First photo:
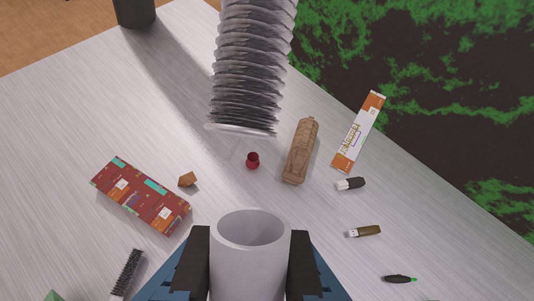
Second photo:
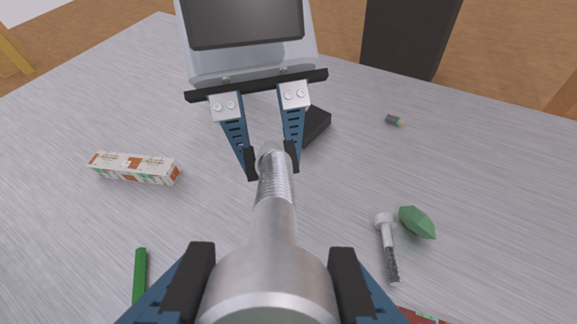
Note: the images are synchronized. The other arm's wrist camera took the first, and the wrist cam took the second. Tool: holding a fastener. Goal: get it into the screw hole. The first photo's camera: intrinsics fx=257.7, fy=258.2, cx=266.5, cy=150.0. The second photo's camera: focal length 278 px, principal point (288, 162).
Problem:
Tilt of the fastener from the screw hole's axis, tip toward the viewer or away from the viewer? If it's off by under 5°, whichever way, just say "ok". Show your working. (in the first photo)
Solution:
If it were straight, the fastener would be seen about 79° from end-on
It's seen about 92° from end-on
Its rear end leans 92 - 79 = 13° away from the viewer, so its tip points toward the viewer
Answer: Toward

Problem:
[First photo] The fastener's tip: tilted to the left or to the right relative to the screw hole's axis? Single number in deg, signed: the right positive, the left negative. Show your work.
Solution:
Tip at (240, 135)
20 mm back along its center line: (254, 40)
If it were straight, that would be at (244, 32)
The difference has a component of 9.6 px to the right
At about 5.01 px/mm, that's 9.6 / 5.01 = 1.9 mm
Its rear end leans asin(1.9 / 20) = 5° that way, so its tip points to the left
Answer: -5

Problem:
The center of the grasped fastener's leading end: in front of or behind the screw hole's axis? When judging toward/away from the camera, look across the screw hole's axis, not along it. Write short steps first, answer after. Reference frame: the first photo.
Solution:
Tip at (240, 135), screw hole at (251, 225)
Gap along the axis ≈ 23.5 mm
Pushed straight in, it lands at (236, 234)
Its miss has a component of 9.3 px toward the viewer
Scale that way ≈ 2.28 px/mm
Offset = 9.3 / 2.28 = 4.1 mm
Answer: In front
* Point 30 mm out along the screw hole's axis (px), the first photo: (258, 103)
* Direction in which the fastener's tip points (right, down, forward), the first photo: [-0.15, 0.99, 0.01]
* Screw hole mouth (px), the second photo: (271, 165)
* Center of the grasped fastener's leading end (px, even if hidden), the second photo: (276, 163)
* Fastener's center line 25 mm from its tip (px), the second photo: (275, 185)
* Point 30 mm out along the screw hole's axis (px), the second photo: (272, 174)
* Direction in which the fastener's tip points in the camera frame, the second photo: [-0.02, -0.38, 0.93]
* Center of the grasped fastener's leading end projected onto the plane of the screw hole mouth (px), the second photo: (275, 157)
